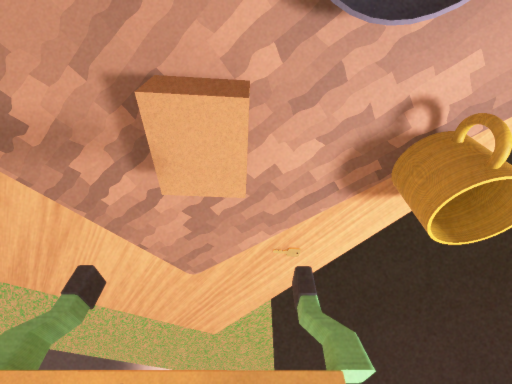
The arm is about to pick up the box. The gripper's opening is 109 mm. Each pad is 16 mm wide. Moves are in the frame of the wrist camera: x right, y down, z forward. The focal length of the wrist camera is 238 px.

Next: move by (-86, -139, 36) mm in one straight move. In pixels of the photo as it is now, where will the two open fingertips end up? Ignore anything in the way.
(13, 63) and (165, 65)

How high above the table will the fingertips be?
51 mm

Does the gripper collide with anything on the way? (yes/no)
no

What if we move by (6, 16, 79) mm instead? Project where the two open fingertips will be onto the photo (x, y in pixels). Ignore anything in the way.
(165, 260) and (286, 261)

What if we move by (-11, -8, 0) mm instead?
(82, 260) and (274, 261)
